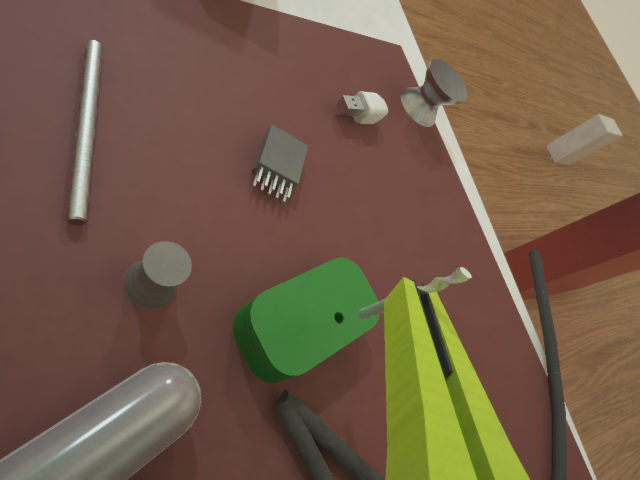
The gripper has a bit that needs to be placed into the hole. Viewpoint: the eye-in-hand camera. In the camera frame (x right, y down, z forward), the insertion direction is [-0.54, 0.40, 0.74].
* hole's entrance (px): x=339, y=317
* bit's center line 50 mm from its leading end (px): x=463, y=273
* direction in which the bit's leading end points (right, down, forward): [-0.41, 0.34, 0.85]
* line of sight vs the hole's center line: 39.4°
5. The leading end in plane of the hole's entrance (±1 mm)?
no
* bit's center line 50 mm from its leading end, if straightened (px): x=484, y=259
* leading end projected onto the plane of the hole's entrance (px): x=337, y=325
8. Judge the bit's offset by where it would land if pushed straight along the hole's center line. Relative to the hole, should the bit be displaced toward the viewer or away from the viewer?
Away from the viewer
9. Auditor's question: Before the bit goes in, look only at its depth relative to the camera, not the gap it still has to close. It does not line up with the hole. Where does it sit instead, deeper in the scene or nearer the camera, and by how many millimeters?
Nearer the camera, 2 mm
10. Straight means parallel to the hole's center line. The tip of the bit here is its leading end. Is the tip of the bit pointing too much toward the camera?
No
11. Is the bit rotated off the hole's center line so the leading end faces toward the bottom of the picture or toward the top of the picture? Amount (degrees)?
up, 1.1°
